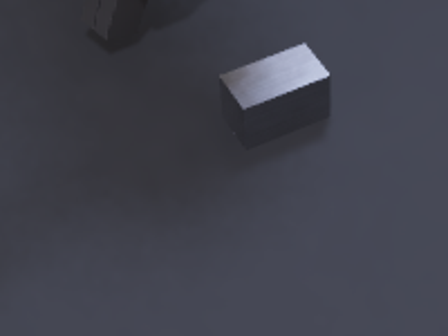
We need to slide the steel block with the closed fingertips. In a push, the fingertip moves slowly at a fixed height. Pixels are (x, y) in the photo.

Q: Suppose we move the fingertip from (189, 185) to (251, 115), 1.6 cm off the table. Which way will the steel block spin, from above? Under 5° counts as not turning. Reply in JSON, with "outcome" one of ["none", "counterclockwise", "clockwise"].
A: {"outcome": "none"}
